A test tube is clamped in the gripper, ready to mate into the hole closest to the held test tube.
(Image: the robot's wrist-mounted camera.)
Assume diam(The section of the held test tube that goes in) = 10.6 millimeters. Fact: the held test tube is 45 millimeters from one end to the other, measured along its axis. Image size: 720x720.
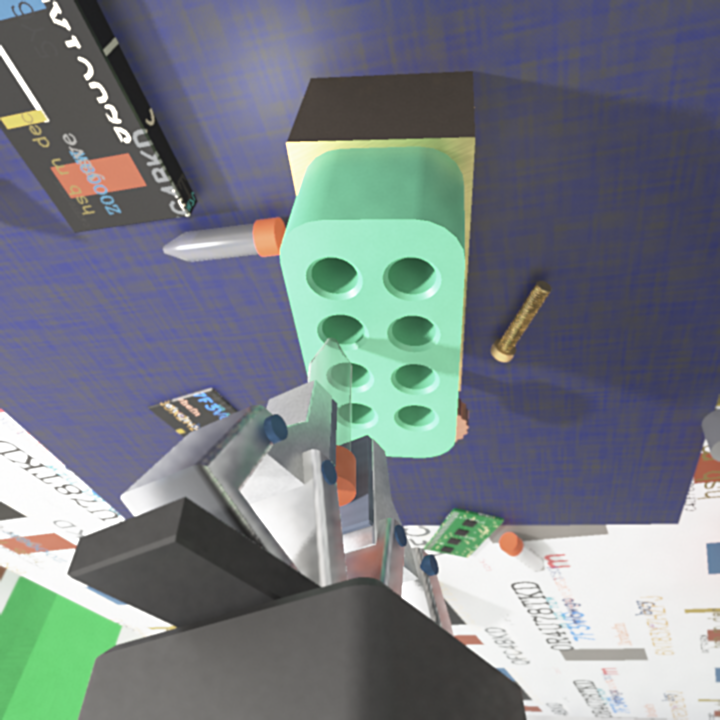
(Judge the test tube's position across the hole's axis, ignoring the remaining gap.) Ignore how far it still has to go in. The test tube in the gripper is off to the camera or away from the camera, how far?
Away from the camera, 2.5 mm.

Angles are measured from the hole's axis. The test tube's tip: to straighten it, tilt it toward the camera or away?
Toward, by 5°.

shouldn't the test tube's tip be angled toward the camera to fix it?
yes

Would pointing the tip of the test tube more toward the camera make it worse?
No

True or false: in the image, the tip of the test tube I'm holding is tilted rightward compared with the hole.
False

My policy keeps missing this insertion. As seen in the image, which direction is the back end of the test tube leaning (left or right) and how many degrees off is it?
Right, 6 degrees

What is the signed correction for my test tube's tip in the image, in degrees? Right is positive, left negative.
6°

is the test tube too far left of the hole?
yes

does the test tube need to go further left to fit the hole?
no

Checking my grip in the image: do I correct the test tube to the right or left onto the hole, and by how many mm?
Right, 2.4 mm
